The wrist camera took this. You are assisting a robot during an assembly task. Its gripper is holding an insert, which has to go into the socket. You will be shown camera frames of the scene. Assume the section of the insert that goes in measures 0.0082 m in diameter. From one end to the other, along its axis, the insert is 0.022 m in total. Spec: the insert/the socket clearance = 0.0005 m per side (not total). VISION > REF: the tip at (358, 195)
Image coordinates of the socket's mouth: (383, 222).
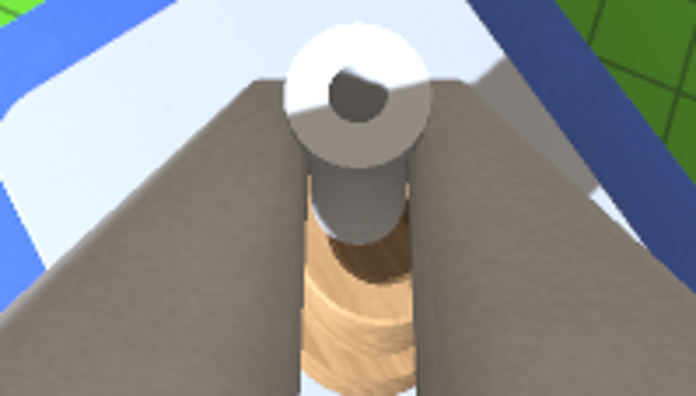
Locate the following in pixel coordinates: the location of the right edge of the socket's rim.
(433, 223)

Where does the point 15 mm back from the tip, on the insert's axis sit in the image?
(358, 128)

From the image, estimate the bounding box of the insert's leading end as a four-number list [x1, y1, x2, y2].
[310, 147, 405, 244]

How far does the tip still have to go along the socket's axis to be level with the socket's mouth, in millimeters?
Hard to tell from nearly end-on: probably 1 to 17 mm. A side view would help.

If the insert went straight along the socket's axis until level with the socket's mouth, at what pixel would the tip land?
(354, 219)

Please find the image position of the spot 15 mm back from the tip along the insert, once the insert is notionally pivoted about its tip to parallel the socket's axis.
(365, 144)

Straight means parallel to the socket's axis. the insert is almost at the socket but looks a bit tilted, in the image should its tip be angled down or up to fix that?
its tip should be angled up.

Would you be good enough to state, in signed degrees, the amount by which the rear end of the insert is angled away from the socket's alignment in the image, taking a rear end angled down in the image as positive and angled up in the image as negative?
-5°

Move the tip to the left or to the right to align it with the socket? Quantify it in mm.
2.6 mm right

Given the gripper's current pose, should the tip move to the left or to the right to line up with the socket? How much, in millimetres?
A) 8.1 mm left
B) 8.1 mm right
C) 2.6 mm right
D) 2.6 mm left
C

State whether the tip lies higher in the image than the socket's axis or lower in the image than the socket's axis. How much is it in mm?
0.3 mm higher

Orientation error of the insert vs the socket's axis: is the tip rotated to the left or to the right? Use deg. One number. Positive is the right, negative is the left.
2
